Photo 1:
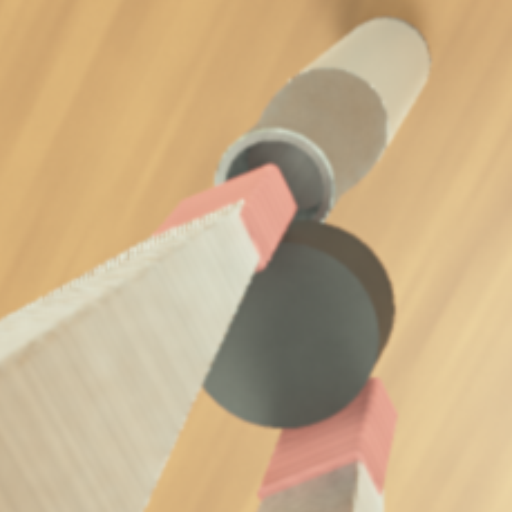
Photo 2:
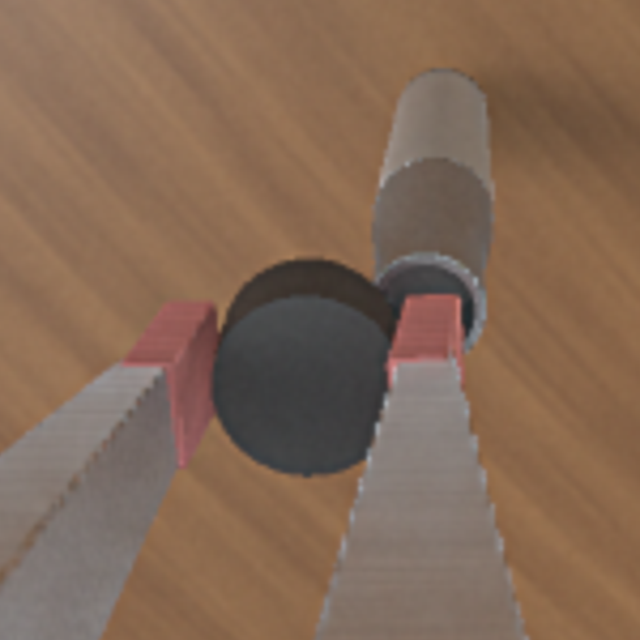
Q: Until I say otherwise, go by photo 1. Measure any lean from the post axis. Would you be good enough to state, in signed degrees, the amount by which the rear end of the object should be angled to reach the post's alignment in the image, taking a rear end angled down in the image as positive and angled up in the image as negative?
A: +4°
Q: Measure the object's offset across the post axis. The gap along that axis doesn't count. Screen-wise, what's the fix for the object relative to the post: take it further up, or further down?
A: Take it further up on the screen.
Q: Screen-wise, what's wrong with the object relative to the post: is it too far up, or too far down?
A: It's too far down on the screen.
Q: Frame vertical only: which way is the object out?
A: Toward the bottom
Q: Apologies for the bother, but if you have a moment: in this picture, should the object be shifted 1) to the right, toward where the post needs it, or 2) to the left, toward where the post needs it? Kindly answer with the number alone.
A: 2
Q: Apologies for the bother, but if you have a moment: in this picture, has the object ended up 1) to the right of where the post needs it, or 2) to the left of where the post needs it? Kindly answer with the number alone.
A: 1
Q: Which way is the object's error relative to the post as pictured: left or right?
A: Right
